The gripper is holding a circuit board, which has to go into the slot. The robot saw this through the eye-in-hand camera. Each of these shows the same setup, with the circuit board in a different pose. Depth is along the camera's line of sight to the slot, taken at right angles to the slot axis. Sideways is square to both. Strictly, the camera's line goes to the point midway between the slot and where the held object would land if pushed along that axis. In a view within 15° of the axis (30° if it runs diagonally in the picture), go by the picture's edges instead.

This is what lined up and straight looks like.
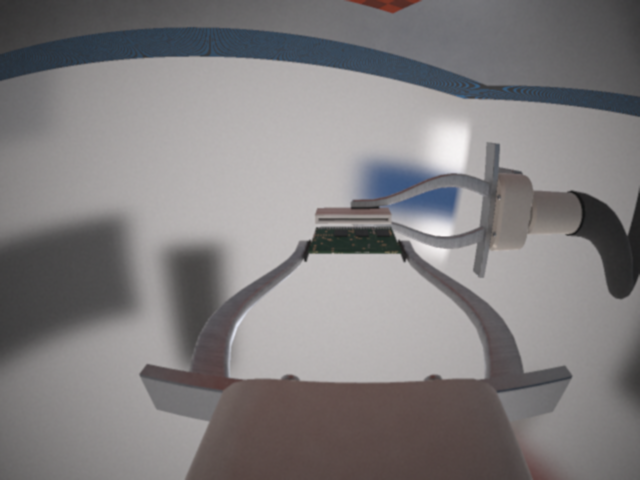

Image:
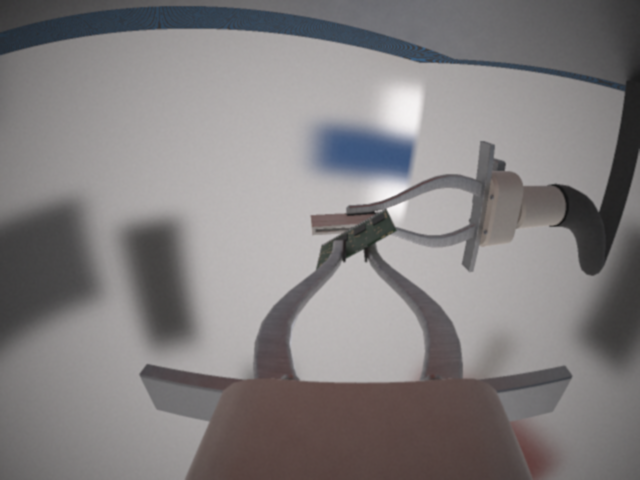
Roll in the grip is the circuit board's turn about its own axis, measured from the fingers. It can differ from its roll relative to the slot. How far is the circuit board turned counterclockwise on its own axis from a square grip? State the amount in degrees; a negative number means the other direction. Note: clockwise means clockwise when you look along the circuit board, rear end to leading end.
+31

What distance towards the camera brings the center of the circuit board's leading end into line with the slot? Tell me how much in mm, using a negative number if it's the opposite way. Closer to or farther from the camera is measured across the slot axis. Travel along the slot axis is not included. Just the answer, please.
-5.0

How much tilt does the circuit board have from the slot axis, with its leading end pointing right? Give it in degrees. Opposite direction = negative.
+6

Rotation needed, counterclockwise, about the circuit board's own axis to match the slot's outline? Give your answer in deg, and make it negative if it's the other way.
-31

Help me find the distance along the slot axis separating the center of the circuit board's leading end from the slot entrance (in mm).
9.3

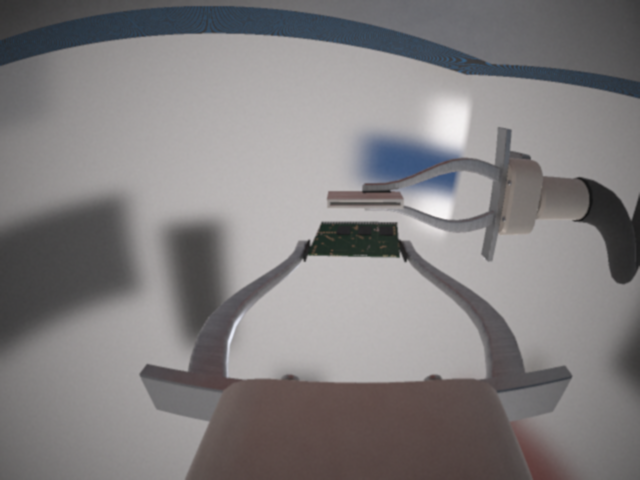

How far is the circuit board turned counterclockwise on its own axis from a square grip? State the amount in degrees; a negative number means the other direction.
+2

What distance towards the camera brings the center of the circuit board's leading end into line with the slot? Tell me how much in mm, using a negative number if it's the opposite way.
+5.4

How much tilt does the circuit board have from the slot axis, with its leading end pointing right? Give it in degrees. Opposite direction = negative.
+6

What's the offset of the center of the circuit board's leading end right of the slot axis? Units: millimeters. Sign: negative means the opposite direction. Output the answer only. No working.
-6.5

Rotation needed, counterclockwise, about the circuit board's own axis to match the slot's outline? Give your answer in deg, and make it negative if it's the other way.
-2

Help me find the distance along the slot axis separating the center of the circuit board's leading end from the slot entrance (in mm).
23.9

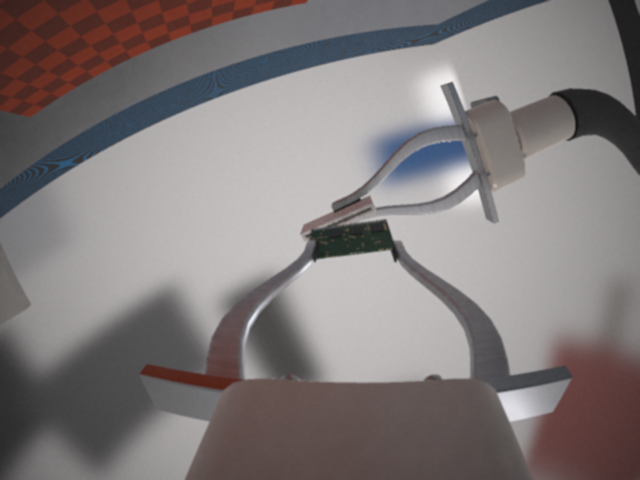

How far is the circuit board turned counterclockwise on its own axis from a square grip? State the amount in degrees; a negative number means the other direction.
+8

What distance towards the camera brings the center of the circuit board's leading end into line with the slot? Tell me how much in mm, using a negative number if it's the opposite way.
-2.6

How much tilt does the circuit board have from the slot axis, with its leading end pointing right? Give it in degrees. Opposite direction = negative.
0

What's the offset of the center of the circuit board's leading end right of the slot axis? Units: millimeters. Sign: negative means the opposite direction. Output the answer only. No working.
+8.1

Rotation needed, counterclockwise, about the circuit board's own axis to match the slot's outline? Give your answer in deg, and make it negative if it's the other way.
+16

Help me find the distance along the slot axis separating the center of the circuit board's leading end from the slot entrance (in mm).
12.0
